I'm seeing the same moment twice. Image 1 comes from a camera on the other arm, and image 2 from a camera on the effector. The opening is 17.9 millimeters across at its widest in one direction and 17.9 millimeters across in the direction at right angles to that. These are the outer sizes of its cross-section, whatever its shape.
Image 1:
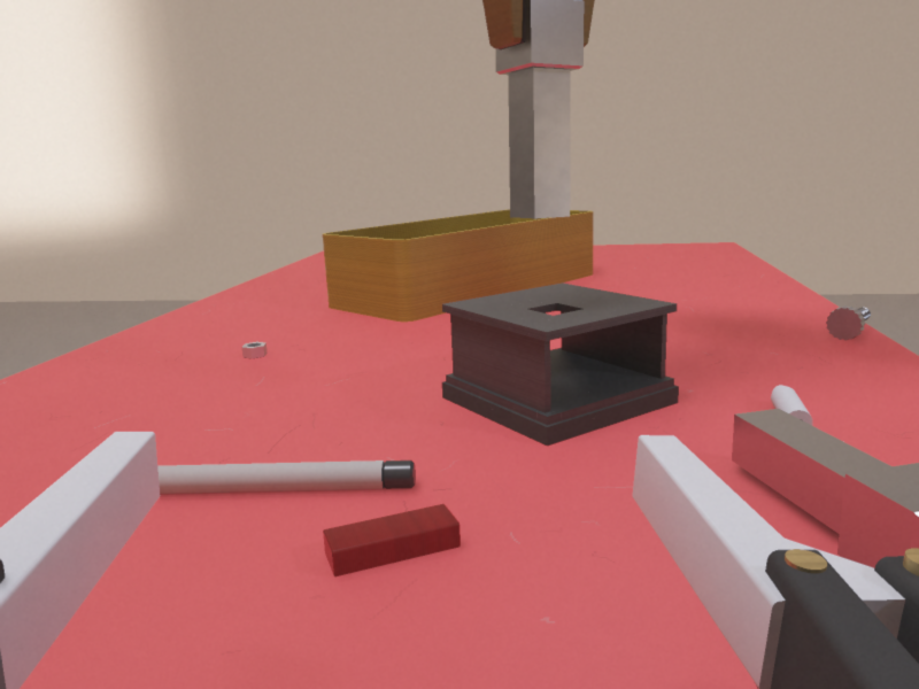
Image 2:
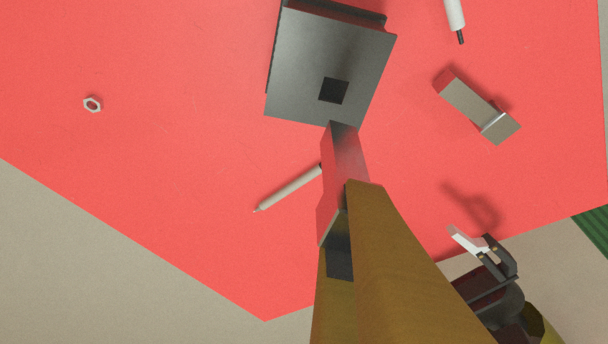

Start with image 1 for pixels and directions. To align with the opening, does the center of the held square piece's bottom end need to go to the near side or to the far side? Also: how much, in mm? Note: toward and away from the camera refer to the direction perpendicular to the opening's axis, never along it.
Far side, 7.9 mm
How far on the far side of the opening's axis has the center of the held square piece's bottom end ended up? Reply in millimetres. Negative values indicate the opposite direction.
-7.9
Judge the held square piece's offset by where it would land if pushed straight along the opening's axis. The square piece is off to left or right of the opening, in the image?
Left
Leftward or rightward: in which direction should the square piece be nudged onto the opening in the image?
Rightward
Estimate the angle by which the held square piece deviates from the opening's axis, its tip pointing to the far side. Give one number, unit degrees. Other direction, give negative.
-2.2
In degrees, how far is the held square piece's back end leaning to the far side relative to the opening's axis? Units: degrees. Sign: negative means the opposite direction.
2.2
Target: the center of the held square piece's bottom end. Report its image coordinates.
[539, 216]
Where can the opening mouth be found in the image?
[555, 308]
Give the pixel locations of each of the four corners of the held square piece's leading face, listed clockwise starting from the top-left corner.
[510, 217], [544, 215], [570, 216], [534, 218]
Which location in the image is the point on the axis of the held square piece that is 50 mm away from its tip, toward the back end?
[539, 88]
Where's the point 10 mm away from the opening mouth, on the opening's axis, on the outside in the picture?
[555, 286]
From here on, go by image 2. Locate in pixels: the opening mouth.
[333, 91]
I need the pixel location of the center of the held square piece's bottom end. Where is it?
[337, 135]
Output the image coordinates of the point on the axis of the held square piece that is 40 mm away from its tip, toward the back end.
[344, 175]
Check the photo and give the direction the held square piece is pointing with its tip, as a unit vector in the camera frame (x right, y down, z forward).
[0.00, -0.61, 0.79]
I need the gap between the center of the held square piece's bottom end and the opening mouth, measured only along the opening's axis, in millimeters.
40.4 mm
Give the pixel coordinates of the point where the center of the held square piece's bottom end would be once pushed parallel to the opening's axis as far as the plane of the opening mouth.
[332, 104]
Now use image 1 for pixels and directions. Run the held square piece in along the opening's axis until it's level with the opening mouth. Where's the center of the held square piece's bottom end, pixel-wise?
[541, 313]
